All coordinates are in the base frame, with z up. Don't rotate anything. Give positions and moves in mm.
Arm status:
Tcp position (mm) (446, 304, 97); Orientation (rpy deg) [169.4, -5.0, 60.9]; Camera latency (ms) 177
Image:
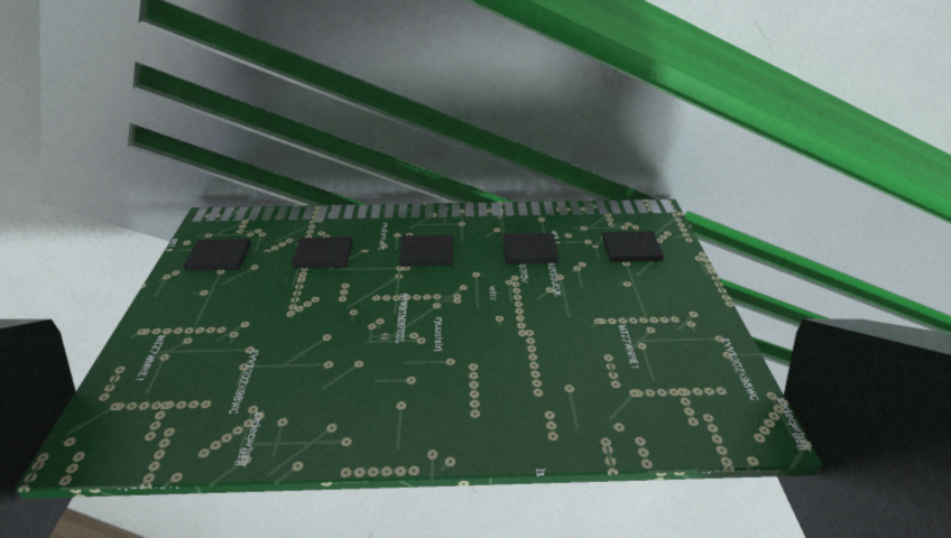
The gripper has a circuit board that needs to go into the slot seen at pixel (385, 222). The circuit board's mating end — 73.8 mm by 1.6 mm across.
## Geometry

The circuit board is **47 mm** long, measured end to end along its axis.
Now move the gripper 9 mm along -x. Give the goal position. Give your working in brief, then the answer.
Now at (446, 304, 97)
Move by (-9, 0, 0)
x: 446 - 9 = 437
y: 304 + 0 = 304
z: 97 + 0 = 97
=> (437, 304, 97)
